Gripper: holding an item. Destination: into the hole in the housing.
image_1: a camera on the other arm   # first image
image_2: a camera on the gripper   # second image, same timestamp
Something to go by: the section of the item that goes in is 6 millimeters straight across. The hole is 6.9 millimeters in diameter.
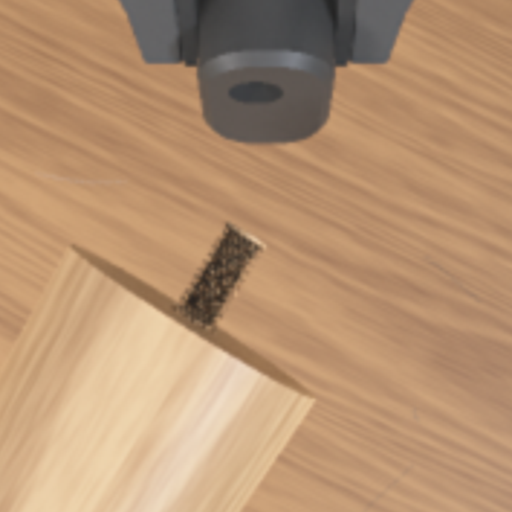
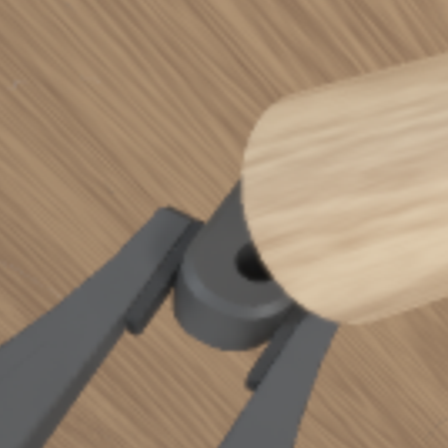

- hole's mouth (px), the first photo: (255, 93)
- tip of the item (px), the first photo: (246, 233)
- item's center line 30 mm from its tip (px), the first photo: (105, 463)
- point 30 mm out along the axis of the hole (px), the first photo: (255, 339)
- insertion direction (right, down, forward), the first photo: [0.00, -0.94, 0.34]
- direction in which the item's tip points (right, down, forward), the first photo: [0.52, -0.84, 0.11]
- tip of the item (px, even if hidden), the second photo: (280, 224)
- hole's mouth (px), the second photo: (259, 261)
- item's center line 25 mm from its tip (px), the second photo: (419, 182)
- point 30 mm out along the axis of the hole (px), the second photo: (296, 173)
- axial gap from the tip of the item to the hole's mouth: 18 mm
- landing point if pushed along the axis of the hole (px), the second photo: (259, 274)
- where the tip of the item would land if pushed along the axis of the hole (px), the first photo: (247, 86)
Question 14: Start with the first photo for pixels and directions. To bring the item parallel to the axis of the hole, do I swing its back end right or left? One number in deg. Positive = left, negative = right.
-31
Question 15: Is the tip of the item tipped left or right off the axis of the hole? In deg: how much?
right, 31 degrees
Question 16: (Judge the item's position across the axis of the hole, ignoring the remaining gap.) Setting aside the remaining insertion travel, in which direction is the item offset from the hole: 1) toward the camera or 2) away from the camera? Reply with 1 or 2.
1
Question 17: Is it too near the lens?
Yes
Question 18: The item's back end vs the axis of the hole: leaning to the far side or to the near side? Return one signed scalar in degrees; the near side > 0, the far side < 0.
-13
